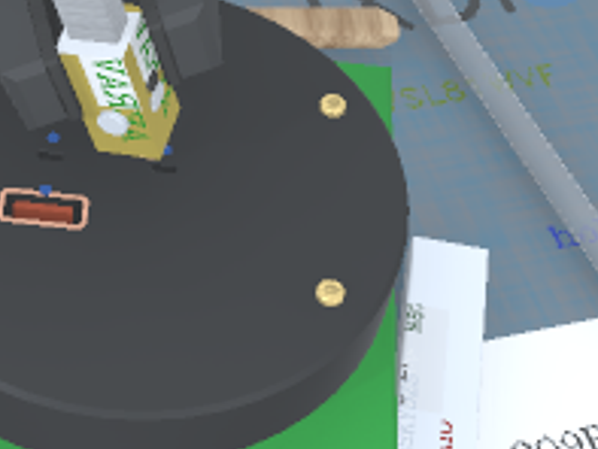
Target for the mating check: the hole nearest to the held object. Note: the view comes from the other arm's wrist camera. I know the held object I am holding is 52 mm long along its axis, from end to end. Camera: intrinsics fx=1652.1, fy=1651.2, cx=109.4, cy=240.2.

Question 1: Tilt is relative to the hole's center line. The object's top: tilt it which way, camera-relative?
Away from the camera.
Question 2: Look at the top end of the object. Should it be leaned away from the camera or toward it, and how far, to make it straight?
Away from the camera, 5.9 degrees
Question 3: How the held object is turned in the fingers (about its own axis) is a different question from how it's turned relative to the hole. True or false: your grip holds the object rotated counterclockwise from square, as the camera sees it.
False
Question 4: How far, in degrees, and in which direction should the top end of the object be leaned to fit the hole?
17.1° to the right
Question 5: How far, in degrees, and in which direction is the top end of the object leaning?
17.1° to the left
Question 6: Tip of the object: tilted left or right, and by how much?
Right by 17.1°
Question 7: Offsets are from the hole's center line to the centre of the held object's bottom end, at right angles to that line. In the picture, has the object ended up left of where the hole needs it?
Yes
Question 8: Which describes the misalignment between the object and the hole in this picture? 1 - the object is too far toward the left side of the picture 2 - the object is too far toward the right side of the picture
1
